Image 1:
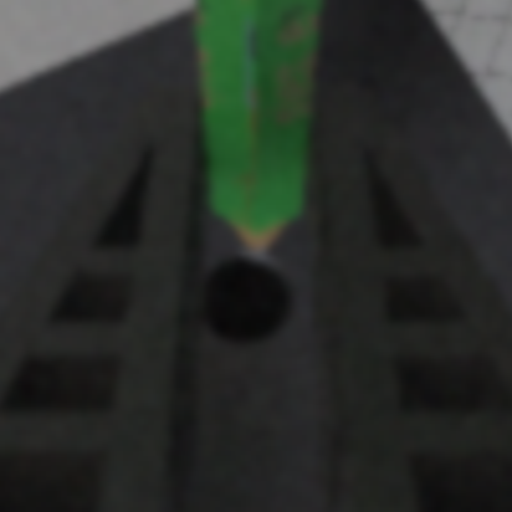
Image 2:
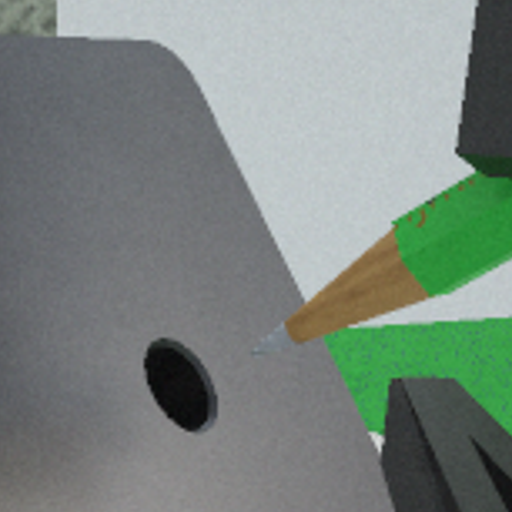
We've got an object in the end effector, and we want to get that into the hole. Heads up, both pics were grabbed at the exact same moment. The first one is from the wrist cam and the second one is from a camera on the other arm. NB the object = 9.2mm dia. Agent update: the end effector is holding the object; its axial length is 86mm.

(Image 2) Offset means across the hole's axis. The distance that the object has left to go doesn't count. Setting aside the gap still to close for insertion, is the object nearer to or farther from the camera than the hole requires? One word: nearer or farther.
nearer
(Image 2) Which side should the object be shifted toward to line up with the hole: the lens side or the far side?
the far side
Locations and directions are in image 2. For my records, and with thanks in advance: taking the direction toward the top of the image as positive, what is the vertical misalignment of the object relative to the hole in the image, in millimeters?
-1 mm
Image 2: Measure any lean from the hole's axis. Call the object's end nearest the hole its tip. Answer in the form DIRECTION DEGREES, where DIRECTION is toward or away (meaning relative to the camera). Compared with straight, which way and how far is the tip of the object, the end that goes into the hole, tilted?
toward 4.8
